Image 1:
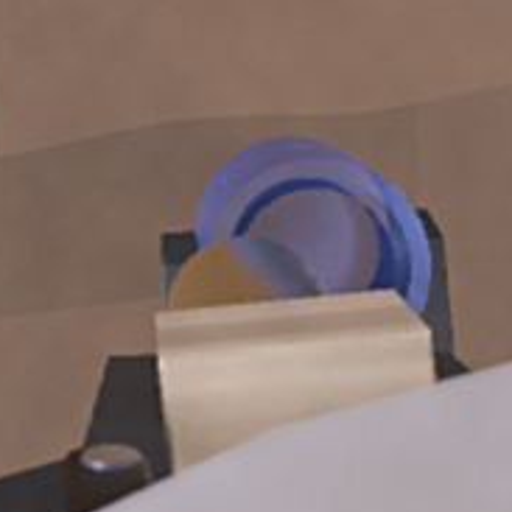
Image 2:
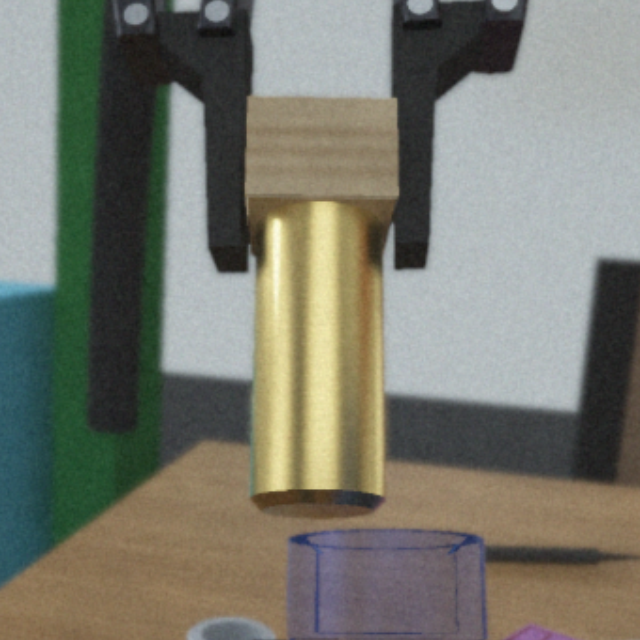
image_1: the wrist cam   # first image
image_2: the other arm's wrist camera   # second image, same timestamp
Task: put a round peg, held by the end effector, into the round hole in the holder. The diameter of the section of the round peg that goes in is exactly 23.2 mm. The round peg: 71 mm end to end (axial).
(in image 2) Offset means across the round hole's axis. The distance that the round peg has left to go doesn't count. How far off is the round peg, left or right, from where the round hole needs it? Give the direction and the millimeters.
11 mm left
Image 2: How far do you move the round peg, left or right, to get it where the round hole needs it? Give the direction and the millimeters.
11 mm right
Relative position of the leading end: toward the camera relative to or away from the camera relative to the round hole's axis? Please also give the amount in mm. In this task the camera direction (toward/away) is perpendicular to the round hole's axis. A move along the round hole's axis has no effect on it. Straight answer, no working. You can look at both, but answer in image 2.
5 mm toward
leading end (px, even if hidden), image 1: (244, 312)
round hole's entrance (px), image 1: (318, 269)
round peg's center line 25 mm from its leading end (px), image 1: (261, 355)
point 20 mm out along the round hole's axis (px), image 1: (338, 298)
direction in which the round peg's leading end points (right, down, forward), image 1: [0.01, -0.04, 1.00]
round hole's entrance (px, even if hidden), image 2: (385, 540)
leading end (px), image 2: (317, 511)
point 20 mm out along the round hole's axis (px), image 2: (383, 427)
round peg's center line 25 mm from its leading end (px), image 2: (318, 369)
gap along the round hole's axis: 4 mm
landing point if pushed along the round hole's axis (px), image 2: (317, 536)
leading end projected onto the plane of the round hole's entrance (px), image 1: (242, 305)
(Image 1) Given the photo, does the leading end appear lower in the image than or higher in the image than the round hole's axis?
lower
